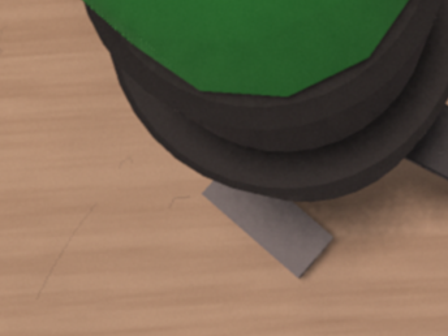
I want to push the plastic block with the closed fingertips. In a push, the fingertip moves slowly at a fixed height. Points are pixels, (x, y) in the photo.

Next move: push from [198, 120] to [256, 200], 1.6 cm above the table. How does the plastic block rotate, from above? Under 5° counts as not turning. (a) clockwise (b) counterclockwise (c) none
c
